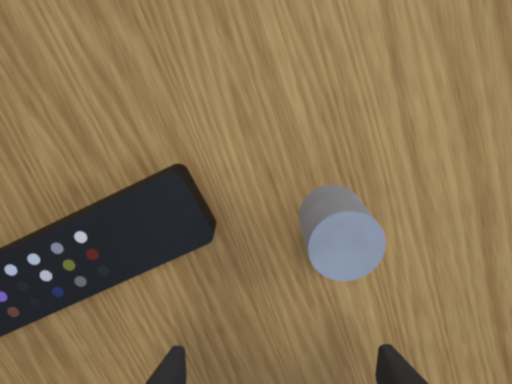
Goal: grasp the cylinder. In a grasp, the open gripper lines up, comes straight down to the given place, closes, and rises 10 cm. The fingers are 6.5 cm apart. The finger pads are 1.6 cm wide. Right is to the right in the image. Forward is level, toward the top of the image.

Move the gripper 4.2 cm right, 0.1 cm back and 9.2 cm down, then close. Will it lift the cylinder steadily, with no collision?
Yes.
